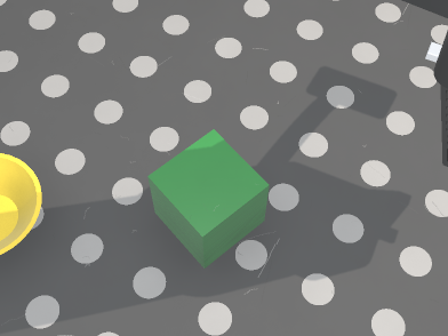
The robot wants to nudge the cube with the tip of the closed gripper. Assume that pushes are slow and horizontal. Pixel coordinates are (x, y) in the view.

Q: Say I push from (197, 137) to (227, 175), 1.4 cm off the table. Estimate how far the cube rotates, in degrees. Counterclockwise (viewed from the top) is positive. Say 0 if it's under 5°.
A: -23
